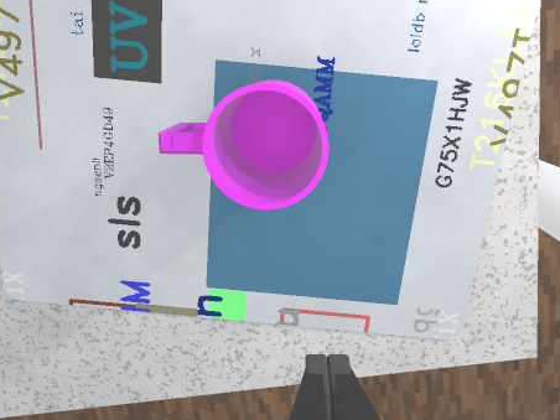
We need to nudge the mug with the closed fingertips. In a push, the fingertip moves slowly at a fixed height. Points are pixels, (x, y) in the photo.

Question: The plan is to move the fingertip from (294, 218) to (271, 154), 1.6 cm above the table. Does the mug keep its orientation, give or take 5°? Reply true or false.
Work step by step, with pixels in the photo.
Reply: In the photo, it goes mostly up.
The center of mass is at (260, 136). Projected to the push's height, it's at (263, 131).
The push's line passes through the center of mass.
Pushing up, through the center of mass, slides it with almost no turn.
Answer: true
